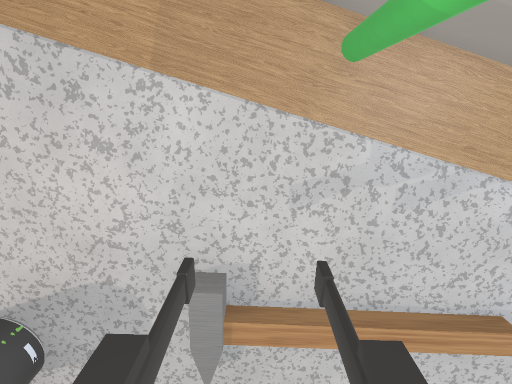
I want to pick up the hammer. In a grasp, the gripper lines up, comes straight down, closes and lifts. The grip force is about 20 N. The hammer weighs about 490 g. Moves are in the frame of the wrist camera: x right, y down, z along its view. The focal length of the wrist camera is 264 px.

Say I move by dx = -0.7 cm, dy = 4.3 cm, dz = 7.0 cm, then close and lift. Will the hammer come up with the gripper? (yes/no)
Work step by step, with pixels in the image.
Open fingertips: (205, 297) and (287, 299)
Their height above the table: 0.7 cm
Way in: a finger hits the hammer at (195, 323).
Answer: no
